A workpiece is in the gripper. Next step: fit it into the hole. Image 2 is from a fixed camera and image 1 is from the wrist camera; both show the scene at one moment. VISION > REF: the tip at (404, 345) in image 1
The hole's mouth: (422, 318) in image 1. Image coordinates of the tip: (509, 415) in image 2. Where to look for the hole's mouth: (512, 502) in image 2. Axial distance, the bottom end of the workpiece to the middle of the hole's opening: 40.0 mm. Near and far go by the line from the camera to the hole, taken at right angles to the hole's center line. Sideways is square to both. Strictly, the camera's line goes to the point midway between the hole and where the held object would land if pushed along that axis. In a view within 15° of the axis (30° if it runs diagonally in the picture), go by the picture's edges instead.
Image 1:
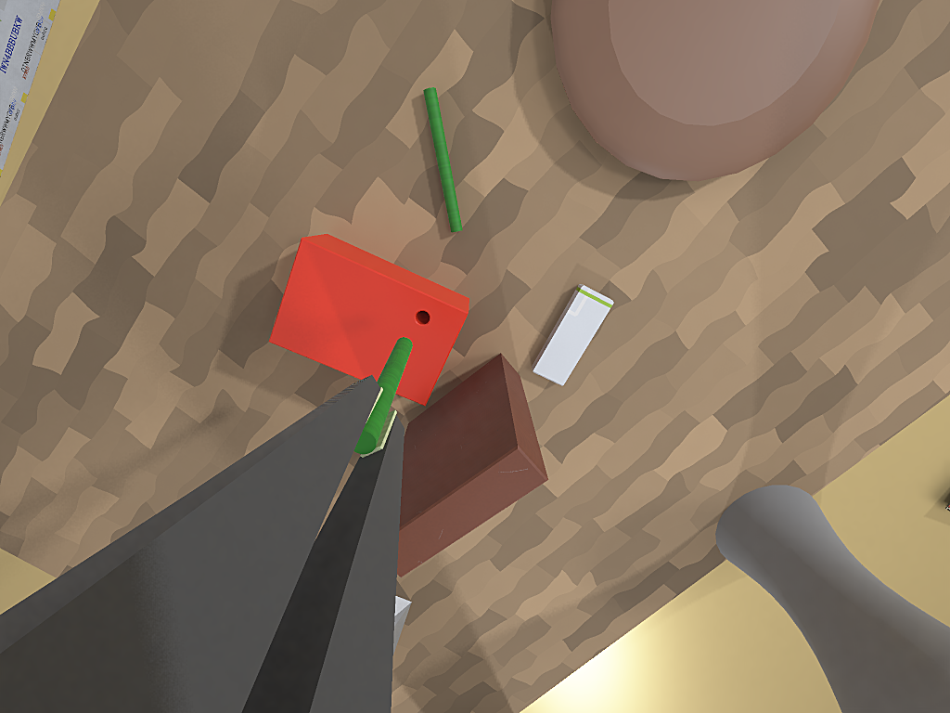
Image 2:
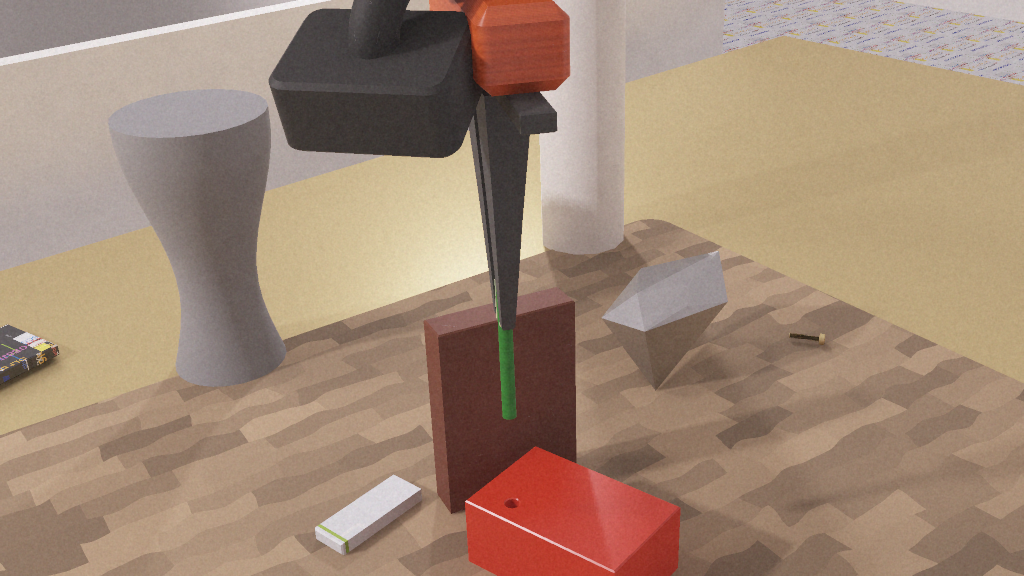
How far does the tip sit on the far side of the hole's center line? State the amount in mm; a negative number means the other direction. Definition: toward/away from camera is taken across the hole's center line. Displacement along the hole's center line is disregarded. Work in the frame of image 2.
-1.6
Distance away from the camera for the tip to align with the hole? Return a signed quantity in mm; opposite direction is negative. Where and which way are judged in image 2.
1.6
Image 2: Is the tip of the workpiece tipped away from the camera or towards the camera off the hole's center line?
towards
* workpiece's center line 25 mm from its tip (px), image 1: (389, 379)
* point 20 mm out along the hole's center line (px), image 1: (415, 331)
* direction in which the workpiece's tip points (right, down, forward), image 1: [-0.01, -0.36, 0.93]
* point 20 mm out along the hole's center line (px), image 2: (510, 459)
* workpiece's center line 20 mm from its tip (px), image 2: (507, 367)
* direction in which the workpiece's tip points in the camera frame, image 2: [0.04, 0.91, 0.42]
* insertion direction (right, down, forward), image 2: [0.03, 0.89, 0.45]
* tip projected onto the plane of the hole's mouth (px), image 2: (513, 505)
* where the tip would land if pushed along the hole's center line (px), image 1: (420, 314)
